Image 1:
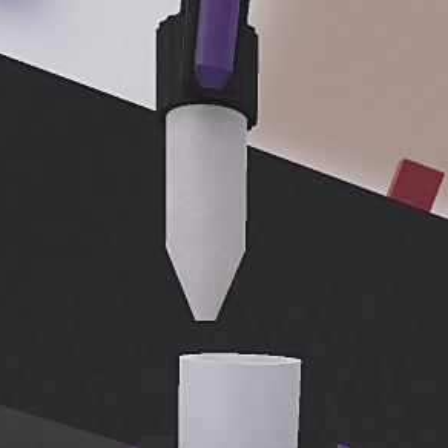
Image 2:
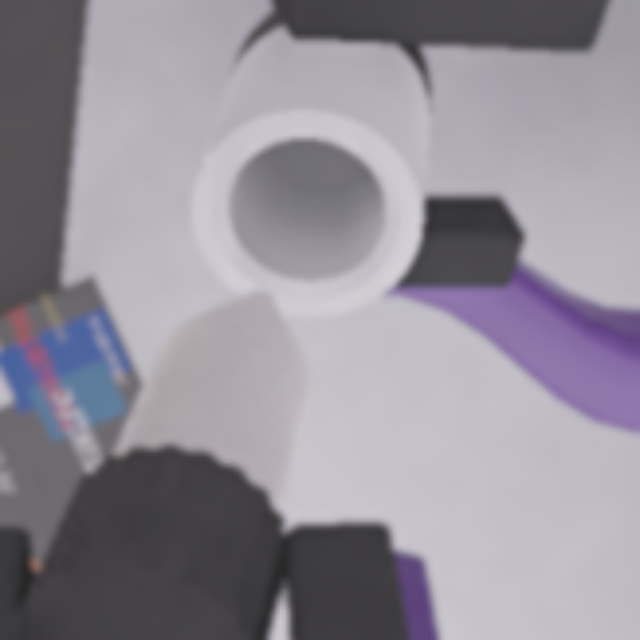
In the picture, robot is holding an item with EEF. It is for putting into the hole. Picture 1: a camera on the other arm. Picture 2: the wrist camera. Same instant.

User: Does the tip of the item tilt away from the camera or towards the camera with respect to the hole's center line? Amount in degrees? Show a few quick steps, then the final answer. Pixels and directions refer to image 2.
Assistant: Tip at (259, 306)
30 mm back along its center line: (180, 532)
If it were straight, that would be at (208, 533)
The difference has a component of 5.1 px away from the camera
At about 11.35 px/mm, that's 5.1 / 11.35 = 0.4 mm
Its tail end leans asin(0.4 / 30) = 1° that way, so its tip points towards the camera
So: 1 degree towards
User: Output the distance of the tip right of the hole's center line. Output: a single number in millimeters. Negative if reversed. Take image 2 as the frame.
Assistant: -2.2
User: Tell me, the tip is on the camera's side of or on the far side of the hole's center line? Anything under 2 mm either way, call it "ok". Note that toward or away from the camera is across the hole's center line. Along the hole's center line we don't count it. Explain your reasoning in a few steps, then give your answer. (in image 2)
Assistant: Image 2: tip at (259, 306), hole at (305, 218)
Image 1: tip at (205, 320), hole at (240, 358)
Let g be the gap along the axis, d the offset away from image 2's camera, and s the offset to the right in image 2
s ≈ -2.2 mm
In image 2 it looks 7.8 mm out along the axis: 0.47 g + 0.88 d + 0.02 s = 7.8
In image 1 it looks 5.9 mm out along the axis: 1.0 g - 0.08 s = 5.9
Solving: g = 5.7 mm, d = 5.9 mm
So: Far side
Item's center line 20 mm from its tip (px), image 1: (206, 190)
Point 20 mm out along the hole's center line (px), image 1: (244, 226)
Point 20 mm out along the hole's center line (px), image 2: (280, 346)
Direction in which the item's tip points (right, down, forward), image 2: [0.19, -0.60, 0.78]
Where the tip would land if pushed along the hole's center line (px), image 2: (267, 272)
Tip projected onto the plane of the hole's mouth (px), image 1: (204, 356)
